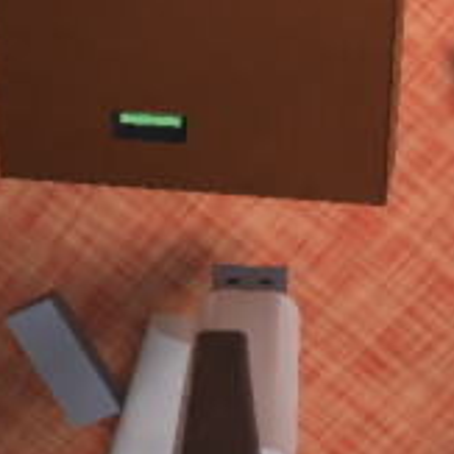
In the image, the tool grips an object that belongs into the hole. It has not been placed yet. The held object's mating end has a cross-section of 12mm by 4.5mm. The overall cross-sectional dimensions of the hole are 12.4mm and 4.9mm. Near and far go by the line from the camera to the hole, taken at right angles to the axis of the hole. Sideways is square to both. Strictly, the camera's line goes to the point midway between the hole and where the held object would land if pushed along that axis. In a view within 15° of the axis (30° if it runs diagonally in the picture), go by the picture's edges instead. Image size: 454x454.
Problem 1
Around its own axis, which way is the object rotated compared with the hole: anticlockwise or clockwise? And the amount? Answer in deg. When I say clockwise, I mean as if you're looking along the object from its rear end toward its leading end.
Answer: 0°
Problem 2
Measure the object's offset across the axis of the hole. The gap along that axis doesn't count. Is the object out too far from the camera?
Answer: Yes
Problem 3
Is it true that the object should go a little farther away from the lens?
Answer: No
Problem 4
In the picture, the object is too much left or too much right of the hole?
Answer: Too much right
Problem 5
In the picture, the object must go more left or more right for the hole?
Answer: More left
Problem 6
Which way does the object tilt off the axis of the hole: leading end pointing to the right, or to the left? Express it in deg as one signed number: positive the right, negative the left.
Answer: -8
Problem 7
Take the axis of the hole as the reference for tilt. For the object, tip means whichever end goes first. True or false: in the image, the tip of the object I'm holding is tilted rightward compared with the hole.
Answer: False
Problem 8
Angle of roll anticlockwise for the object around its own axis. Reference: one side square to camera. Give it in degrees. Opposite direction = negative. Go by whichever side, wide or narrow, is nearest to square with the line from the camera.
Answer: 5
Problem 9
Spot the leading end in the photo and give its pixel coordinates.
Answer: [251, 277]
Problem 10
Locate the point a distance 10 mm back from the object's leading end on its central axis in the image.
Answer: [248, 307]
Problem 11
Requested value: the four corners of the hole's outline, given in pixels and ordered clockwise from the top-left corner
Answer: [110, 110], [186, 115], [186, 144], [111, 139]
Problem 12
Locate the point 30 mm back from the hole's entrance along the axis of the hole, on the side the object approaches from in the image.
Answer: [95, 196]
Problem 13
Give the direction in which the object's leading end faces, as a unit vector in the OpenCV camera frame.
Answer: [0.05, -0.48, 0.88]
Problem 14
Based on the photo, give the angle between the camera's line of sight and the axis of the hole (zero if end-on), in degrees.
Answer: 24
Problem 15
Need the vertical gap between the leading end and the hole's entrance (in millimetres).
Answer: 7
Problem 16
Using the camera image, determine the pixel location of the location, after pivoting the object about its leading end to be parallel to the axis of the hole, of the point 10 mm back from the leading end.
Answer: [239, 304]
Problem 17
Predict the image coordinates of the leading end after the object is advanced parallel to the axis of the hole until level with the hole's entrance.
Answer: [258, 260]
